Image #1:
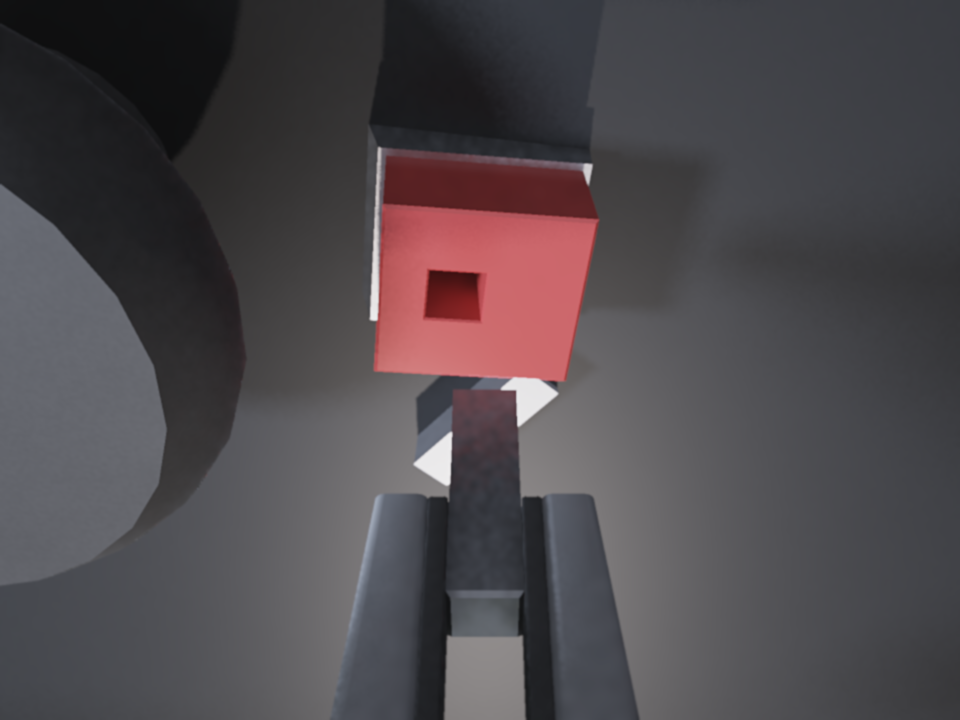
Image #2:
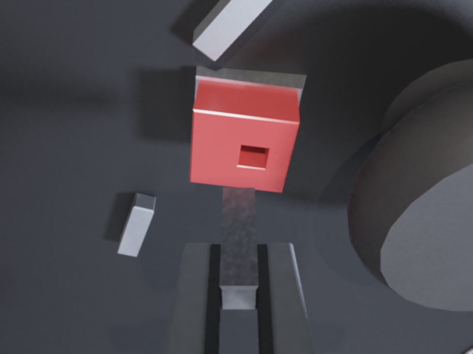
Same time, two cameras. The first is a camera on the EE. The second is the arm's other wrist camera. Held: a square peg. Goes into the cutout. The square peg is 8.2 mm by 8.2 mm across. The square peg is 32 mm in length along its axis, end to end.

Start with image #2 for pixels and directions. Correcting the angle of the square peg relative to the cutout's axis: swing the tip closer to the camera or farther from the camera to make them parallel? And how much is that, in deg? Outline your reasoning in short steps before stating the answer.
If it were straight, the square peg would be seen about 47° from end-on
It's seen about 43° from end-on
Its rear end leans 47 - 43 = 4° closer to the camera, so its tip points farther from the camera
Answer: 4° closer
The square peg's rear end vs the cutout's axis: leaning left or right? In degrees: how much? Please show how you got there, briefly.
Tip at (238, 197)
30 mm back along its center line: (238, 291)
If it were straight, that would be at (231, 295)
The difference has a component of 7.5 px right
At about 4.58 px/mm, that's 7.5 / 4.58 = 1.6 mm
Its rear end leans asin(1.6 / 30) = 3° that way, so its tip points left
Answer: 3° right
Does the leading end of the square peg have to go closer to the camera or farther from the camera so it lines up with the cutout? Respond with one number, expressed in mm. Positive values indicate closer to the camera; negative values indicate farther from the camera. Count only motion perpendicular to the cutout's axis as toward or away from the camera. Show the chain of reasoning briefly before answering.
Image #2: tip at (238, 197), cutout at (253, 157)
Image #1: tip at (484, 409), cutout at (455, 296)
Let g be the gap along the axis, d the offset away from image #2's camera, and s the offset to the right in image #2
s ≈ -3.3 mm
In image #2 it looks 10.8 mm out along the axis: 0.66 g + 0.75 d + 0.01 s = 10.8
In image #1 it looks 15.1 mm out along the axis: 0.55 g - 0.84 d - 0.05 s = 15.1
Solving: g = 21.0 mm, d = -4.0 mm
Answer: -4.0
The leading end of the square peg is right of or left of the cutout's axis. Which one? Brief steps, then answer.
Tip at (238, 197), cutout at (253, 157)
Gap along the axis ≈ 21.1 mm
Pushed straight in, it lands at (242, 146)
Its miss has a component of 10.8 px left
Scale that way ≈ 3.3 px/mm
Offset = 10.8 / 3.3 = 3.3 mm
Answer: Left
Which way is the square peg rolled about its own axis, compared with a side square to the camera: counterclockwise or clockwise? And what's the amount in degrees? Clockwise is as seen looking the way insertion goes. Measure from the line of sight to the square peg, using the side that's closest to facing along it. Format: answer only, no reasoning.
0°
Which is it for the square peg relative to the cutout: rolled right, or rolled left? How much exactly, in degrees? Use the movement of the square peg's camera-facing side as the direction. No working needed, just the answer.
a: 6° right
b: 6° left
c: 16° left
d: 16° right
b
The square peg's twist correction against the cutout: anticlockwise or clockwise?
The twist correction is clockwise.
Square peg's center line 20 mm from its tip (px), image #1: (484, 528)
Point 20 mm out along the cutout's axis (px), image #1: (460, 380)
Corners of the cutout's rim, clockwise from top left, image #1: (429, 270), (487, 274), (481, 322), (424, 318)
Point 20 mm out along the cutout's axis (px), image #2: (250, 205)
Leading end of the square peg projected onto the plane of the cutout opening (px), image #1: (476, 319)
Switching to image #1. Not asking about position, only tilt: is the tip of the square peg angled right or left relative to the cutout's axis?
Right
